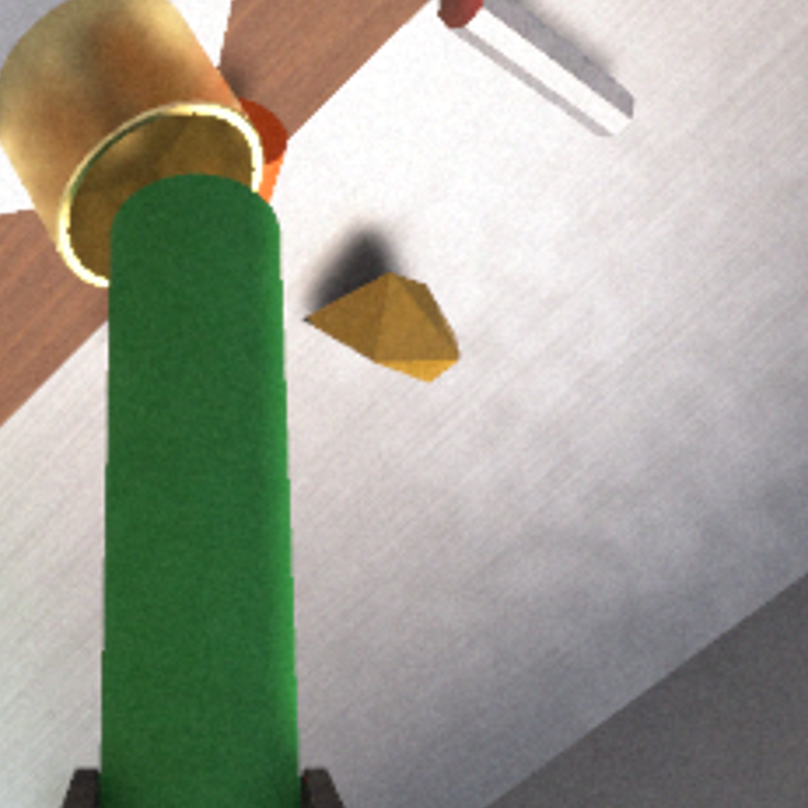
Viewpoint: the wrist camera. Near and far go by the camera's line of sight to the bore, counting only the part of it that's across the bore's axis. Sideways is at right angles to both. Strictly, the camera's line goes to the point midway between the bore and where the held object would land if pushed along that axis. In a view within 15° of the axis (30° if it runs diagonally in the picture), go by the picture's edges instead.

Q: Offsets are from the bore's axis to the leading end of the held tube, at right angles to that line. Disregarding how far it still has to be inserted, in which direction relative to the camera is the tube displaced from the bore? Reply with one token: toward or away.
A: toward
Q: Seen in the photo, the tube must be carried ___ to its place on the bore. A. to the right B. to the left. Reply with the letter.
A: B
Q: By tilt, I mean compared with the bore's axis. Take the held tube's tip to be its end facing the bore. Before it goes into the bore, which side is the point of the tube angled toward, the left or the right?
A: It's angled toward the right.
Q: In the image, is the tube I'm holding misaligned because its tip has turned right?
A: Yes
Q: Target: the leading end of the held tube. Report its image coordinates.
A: (195, 238)
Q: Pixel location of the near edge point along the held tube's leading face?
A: (165, 177)
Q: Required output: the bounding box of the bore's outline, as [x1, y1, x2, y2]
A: [67, 112, 254, 281]
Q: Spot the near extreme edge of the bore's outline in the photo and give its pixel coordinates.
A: (123, 137)
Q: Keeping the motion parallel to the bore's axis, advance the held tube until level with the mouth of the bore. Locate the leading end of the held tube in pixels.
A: (161, 182)
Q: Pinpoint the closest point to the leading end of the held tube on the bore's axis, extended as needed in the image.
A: (195, 257)
